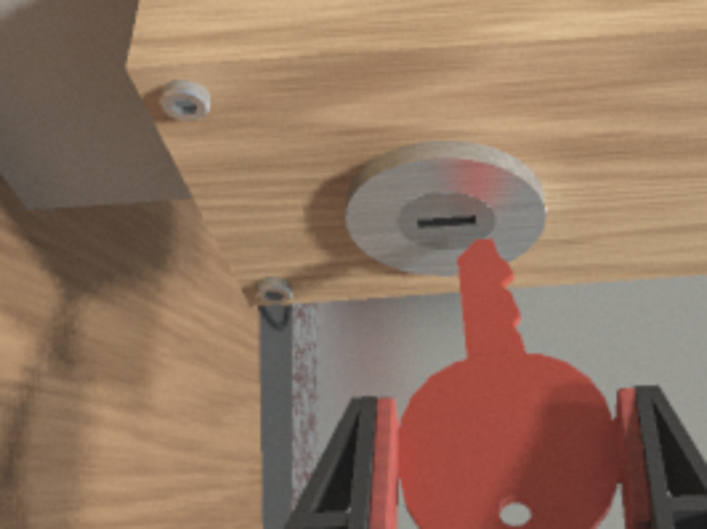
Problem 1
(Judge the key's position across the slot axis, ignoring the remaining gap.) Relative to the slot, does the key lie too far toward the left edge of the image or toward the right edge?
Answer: It lies too far toward the right edge.
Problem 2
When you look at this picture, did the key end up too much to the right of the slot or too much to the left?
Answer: right
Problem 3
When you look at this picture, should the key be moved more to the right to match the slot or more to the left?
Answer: left
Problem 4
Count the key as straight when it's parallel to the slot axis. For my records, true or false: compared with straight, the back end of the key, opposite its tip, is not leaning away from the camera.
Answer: True
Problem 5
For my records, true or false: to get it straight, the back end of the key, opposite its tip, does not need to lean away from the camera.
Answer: False
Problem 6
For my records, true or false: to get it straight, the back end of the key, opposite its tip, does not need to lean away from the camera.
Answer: False
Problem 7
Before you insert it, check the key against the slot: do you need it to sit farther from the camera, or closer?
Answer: Closer
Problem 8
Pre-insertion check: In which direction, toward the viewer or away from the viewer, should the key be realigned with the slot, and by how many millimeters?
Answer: Toward the viewer, 1.0 mm
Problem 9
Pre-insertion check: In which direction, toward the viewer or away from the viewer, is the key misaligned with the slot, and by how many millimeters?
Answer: Away from the viewer, 1.0 mm
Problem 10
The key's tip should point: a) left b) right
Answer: b
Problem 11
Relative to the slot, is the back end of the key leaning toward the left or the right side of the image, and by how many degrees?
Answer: Toward the right side, 3 degrees
